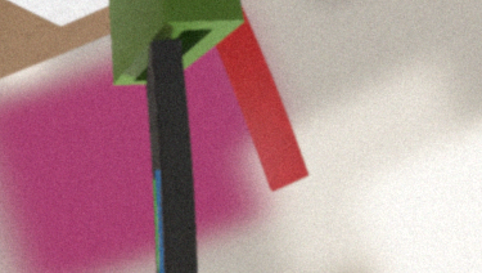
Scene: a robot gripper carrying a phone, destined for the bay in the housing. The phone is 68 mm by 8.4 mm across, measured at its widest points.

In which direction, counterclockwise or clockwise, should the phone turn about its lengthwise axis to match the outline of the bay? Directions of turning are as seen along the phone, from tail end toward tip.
clockwise
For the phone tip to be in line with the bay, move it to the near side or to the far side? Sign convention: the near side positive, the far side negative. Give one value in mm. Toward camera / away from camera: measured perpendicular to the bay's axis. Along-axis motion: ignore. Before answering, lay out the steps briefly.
Tip at (159, 66), bay at (166, 60)
Gap along the axis ≈ 2.4 mm
Pushed straight in, it lands at (159, 59)
Its miss has a component of 1.8 px to the near side
Scale that way ≈ 0.68 px/mm
Offset = 1.8 / 0.68 = 2.6 mm
=> -2.6
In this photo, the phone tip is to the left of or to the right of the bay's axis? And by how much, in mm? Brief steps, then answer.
Tip at (159, 66), bay at (166, 60)
Gap along the axis ≈ 2.4 mm
Pushed straight in, it lands at (159, 59)
Its miss has a component of 6.8 px left
Scale that way ≈ 2.94 px/mm
Offset = 6.8 / 2.94 = 2.3 mm
=> left, 2.3 mm
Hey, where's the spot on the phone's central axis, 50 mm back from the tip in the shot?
(170, 216)
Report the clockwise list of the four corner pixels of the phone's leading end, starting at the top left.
(152, 40), (178, 37), (165, 83), (147, 85)
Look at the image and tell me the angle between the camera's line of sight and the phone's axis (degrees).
78 degrees
